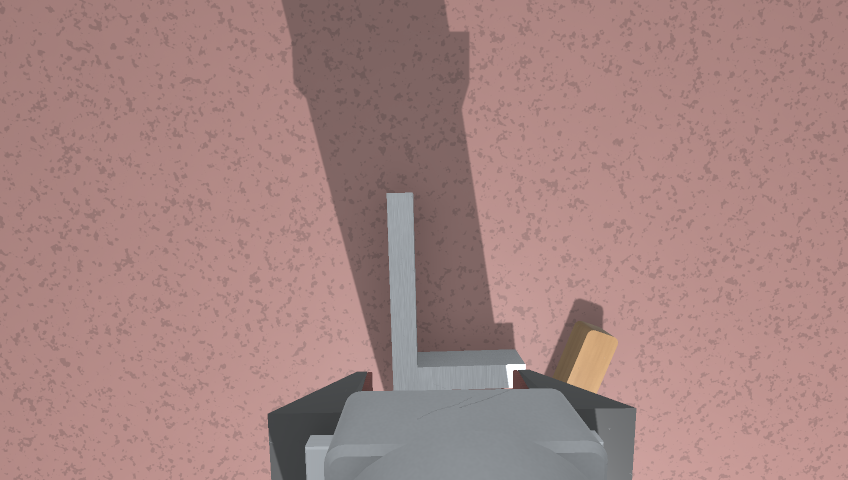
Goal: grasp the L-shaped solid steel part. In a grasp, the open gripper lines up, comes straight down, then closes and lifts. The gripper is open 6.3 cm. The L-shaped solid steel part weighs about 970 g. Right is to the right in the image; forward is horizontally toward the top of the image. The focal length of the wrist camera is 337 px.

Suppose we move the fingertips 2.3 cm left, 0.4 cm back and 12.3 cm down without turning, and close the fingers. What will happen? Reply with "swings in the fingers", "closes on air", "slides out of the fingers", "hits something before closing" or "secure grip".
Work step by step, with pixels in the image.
Open fingertips: [365, 307] and [442, 307]
Their height above the table: 1.0 cm
Way in: clear.
The fingers overlap it by 1.8 cm from their tips.
Width at the pads: 1.8 cm
Once gripped, the pads press on it head-on.
Weight: about 970 g
Center of mass: [427, 318], 2.0 cm horizontally from the middle of where it's gripped
The pads can hold that.
Answer: secure grip
